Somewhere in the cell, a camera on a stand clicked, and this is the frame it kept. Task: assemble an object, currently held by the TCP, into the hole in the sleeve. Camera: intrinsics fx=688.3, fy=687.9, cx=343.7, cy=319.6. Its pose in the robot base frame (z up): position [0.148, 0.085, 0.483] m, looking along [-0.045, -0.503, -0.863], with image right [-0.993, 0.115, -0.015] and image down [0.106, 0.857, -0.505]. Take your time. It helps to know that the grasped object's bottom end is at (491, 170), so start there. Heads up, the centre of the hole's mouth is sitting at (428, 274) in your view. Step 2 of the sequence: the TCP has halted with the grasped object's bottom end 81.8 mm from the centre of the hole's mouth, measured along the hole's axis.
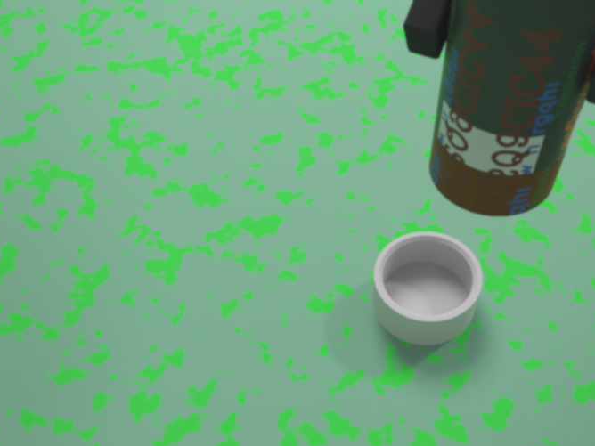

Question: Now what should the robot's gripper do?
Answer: Shift the object 12.9 mm to the left and 19.7 mm further from the camera. Then slide it straight in.
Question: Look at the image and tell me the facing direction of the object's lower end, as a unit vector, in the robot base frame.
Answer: [0.02, 0.03, -1.00]
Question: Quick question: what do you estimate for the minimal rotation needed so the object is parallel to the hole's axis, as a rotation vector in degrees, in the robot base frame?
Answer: [-2, 1, 0]
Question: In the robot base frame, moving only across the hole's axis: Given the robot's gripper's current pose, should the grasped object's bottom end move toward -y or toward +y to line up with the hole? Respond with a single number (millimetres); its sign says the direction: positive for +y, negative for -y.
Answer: -22.9
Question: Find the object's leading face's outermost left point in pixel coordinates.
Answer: (429, 159)
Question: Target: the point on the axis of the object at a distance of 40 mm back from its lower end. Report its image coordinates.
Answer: (524, 36)
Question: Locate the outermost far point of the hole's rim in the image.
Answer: (435, 239)
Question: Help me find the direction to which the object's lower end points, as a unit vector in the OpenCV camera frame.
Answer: [0.00, 0.53, 0.85]
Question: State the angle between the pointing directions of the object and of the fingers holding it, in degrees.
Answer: 62°
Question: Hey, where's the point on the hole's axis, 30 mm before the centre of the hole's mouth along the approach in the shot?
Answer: (435, 226)
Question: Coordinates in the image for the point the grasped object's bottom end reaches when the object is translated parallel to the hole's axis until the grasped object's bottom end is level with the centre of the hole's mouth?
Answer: (453, 324)
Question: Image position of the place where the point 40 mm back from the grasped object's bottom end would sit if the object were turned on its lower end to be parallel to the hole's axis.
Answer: (523, 40)
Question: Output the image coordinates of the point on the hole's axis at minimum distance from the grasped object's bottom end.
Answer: (454, 110)
